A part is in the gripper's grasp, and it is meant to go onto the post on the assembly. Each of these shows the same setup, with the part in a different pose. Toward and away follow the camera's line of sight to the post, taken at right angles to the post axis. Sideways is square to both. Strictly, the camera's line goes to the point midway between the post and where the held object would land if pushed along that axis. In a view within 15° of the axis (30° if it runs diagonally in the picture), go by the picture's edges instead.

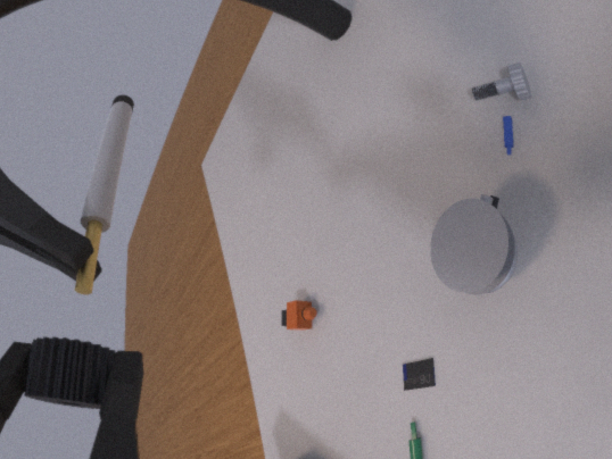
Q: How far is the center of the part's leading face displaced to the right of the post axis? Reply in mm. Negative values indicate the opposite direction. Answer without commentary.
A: 0

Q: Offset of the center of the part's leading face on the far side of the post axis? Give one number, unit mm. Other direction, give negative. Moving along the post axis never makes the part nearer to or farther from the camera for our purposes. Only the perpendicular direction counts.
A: 0
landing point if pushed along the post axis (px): (83, 290)

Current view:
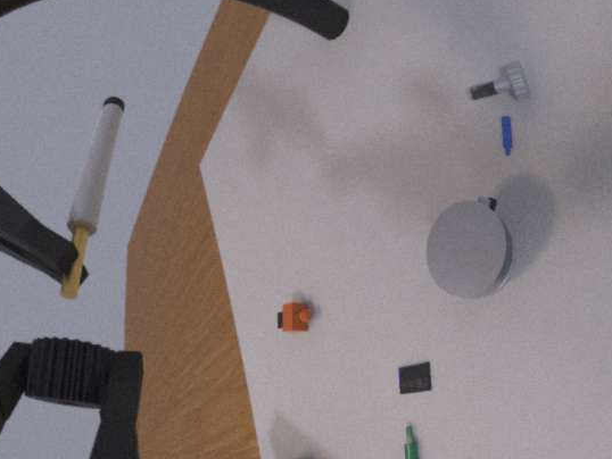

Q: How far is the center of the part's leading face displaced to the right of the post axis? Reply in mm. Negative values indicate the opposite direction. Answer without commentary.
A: 6
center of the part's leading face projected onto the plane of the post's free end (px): (82, 296)

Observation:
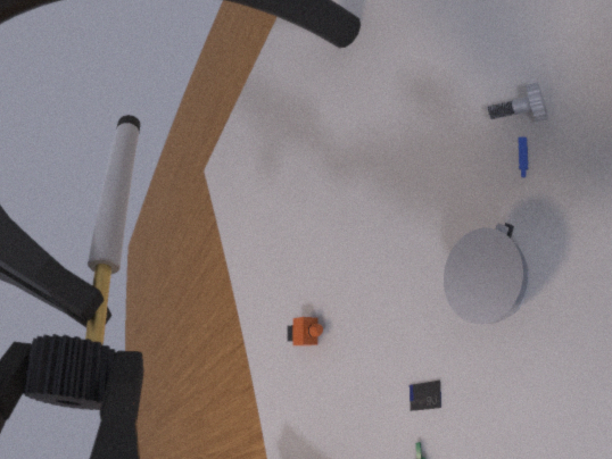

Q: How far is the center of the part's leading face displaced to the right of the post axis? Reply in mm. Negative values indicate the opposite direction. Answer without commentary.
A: -7

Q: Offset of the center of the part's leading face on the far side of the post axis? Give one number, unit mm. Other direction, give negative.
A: -1
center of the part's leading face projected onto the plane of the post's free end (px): (76, 339)

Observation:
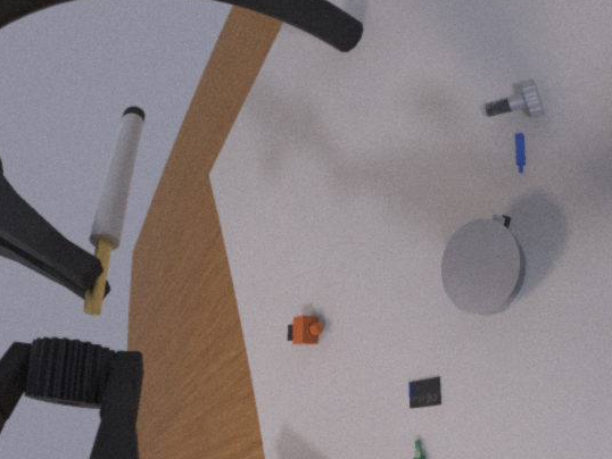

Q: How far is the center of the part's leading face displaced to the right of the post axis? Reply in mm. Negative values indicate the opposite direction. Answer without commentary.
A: -4
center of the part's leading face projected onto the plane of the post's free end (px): (81, 310)

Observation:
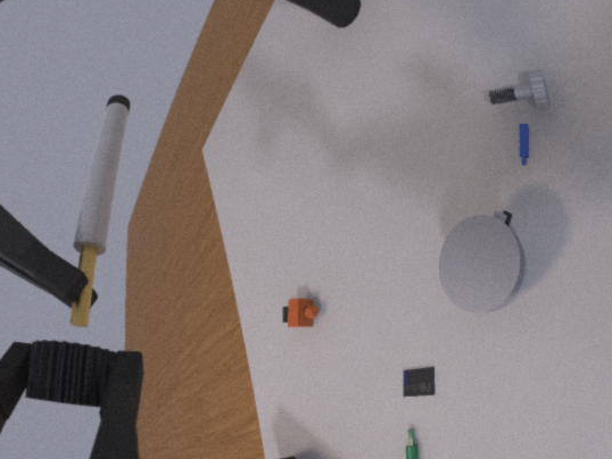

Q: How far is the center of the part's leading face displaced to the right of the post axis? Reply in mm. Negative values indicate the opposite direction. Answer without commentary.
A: 0

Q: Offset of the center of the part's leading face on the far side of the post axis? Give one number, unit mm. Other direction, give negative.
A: -1
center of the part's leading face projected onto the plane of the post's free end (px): (77, 323)

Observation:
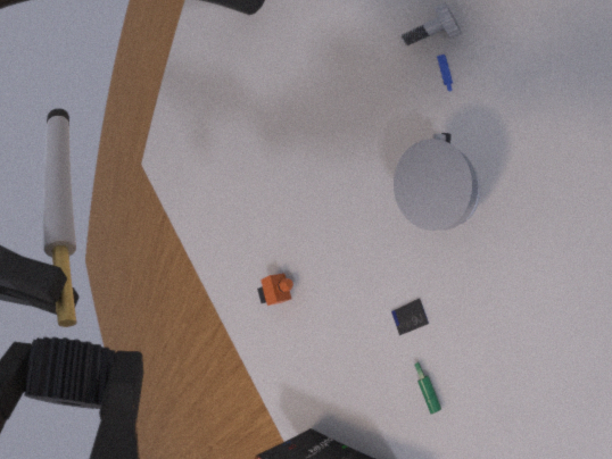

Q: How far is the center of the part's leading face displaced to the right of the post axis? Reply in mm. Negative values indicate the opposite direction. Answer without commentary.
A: 1

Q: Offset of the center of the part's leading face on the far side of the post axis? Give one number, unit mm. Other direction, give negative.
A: 4
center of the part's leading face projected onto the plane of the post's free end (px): (71, 327)

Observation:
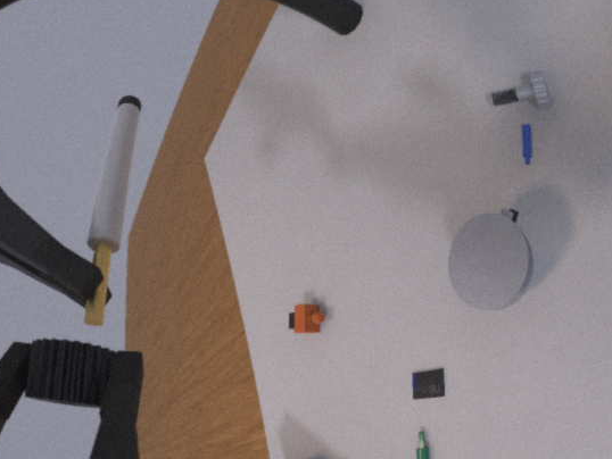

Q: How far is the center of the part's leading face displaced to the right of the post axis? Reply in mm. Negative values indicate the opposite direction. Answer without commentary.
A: -6

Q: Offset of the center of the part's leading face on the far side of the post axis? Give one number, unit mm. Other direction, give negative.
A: 5
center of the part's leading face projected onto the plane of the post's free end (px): (78, 324)

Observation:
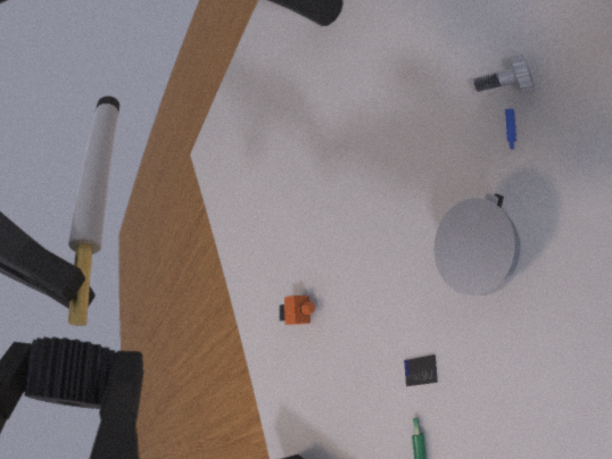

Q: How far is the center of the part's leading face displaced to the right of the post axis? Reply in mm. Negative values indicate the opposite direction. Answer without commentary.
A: 0

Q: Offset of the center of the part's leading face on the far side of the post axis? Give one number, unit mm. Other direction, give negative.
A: 2
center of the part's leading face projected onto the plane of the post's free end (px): (76, 325)
